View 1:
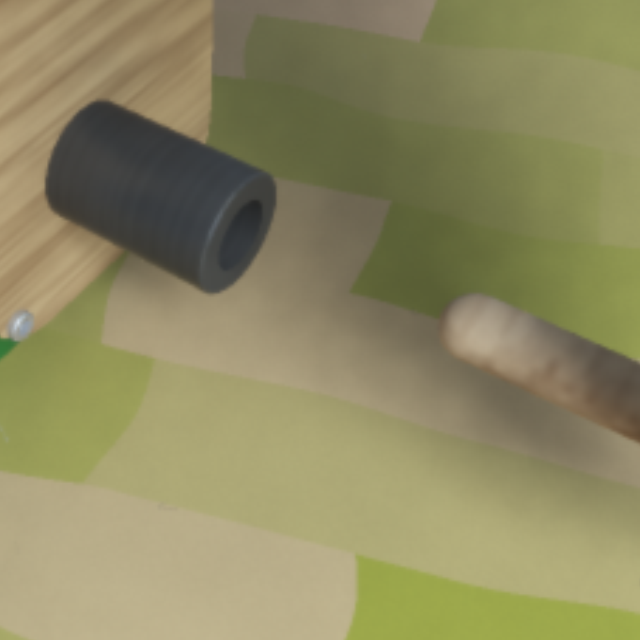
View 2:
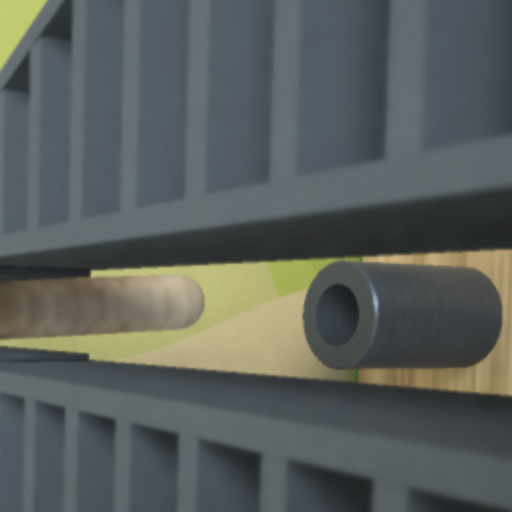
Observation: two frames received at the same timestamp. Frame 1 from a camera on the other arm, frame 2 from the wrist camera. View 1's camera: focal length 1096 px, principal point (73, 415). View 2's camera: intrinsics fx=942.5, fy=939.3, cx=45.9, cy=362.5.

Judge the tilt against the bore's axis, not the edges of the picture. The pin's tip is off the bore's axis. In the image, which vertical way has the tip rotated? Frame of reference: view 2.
Up
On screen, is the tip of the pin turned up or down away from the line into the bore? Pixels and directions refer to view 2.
up
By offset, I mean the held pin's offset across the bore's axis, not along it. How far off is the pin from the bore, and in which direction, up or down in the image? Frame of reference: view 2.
1.6 mm up
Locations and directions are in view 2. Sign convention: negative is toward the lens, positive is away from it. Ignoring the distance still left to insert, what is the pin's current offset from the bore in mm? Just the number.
-5.0
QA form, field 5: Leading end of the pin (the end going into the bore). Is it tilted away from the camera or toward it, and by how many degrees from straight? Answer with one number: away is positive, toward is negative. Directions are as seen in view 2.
-2°
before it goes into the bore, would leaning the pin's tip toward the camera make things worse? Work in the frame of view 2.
yes
